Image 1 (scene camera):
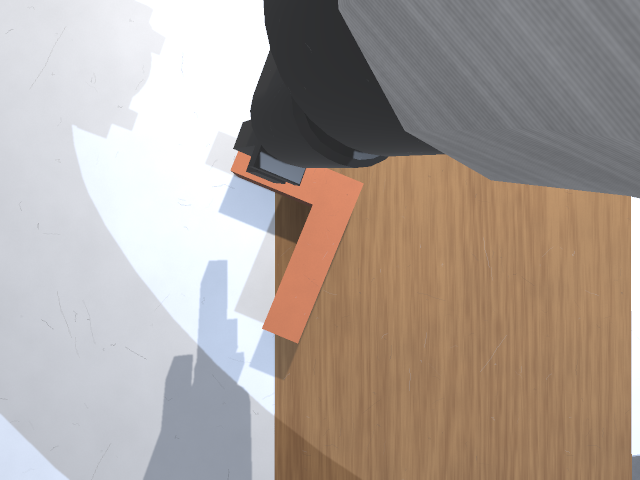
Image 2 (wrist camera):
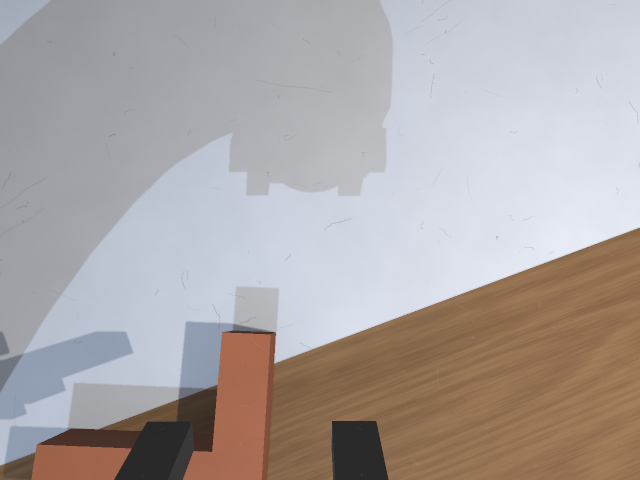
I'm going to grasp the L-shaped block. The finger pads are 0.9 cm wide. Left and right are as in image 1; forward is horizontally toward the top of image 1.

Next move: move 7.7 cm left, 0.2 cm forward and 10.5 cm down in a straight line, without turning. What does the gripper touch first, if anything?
Nothing
